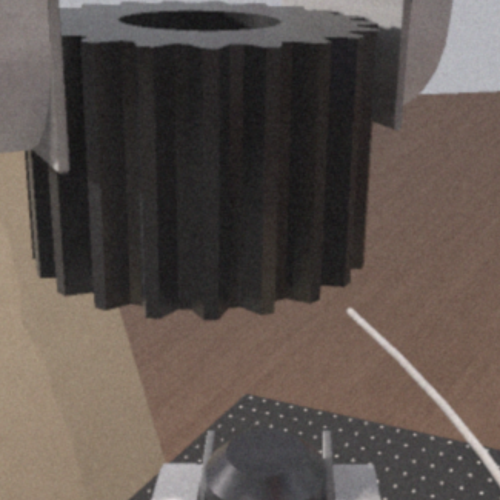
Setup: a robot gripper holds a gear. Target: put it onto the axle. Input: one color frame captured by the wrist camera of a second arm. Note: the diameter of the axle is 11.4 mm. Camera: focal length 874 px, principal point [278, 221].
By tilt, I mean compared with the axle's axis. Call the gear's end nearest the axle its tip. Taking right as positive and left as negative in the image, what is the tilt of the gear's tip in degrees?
-2°
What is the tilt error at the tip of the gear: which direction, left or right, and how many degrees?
Left, 2°
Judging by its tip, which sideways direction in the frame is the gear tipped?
Left
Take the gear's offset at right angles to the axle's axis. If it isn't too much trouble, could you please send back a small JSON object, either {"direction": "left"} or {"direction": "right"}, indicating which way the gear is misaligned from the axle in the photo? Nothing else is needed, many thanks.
{"direction": "left"}
